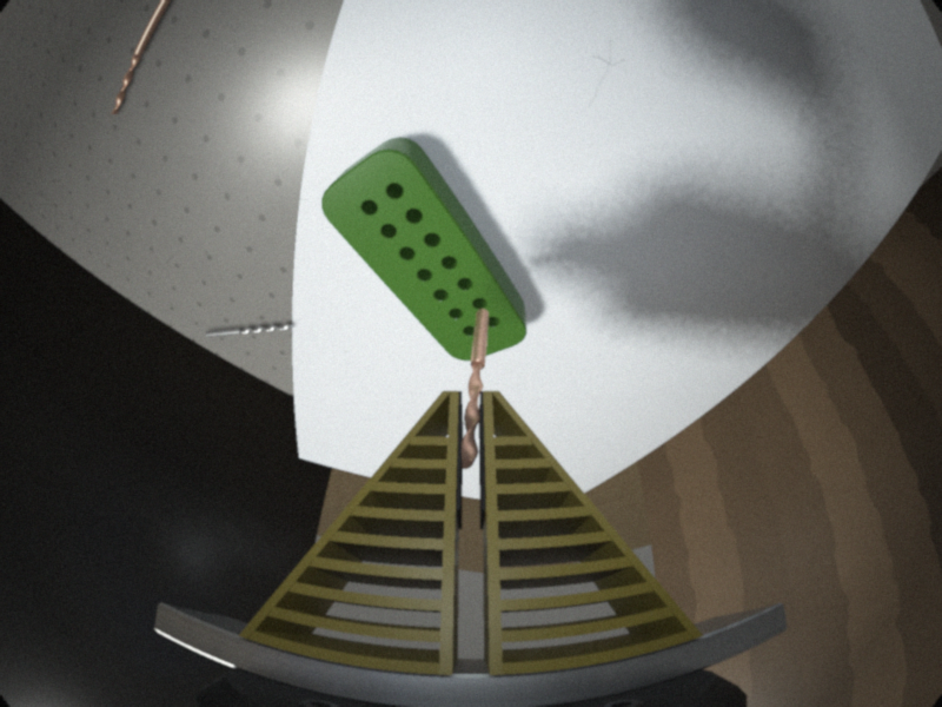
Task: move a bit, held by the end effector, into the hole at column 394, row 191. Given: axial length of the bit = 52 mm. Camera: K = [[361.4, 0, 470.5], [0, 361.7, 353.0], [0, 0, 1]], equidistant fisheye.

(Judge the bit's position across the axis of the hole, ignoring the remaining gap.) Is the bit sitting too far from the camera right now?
Yes
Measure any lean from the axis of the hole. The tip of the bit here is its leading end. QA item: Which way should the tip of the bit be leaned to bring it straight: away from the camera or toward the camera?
The tip should be leaned 8° toward the camera.
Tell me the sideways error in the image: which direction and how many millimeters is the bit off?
Right, 32.1 mm
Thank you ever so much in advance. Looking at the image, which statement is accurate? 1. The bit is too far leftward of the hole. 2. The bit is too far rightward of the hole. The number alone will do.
2
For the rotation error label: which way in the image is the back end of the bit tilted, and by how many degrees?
Left, 4°
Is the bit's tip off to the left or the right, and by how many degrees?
The right, 4°
